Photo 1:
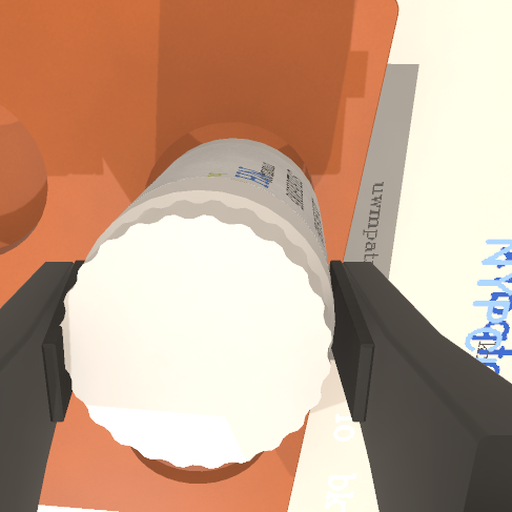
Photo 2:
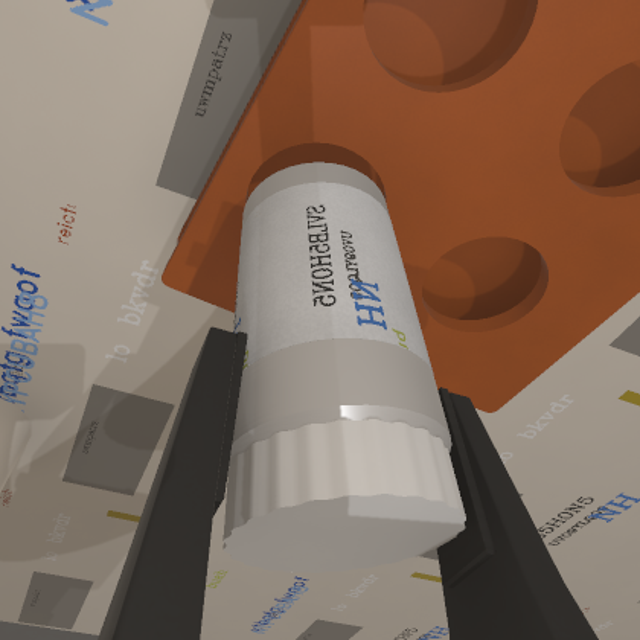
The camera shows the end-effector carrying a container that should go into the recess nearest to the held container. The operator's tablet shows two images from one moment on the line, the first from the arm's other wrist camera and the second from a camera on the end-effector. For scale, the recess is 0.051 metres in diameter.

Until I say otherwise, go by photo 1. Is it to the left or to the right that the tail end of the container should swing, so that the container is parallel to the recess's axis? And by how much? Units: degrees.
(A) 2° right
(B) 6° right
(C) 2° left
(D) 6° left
B

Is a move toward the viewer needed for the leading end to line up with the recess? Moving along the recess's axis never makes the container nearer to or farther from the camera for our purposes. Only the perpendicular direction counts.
Yes

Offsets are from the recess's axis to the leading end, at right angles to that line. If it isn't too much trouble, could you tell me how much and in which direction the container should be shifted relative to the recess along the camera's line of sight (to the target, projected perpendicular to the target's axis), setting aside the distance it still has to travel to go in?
1.7 mm toward the camera

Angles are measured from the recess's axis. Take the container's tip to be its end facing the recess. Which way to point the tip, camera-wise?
Toward the camera.

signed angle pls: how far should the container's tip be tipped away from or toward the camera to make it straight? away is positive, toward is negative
-8°
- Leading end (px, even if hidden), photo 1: (234,224)
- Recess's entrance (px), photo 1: (229,209)
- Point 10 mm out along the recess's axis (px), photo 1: (230,220)
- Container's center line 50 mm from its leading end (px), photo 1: (216,276)
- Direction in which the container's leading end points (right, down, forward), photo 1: [0.11, -0.35, 0.93]
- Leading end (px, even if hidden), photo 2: (315,216)
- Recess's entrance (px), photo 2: (316,206)
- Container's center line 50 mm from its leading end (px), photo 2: (327,346)
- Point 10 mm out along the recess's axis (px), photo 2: (316,222)
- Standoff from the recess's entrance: 9.3 mm
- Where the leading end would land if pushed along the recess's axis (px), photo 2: (315,202)
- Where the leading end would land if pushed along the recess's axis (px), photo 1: (232,214)
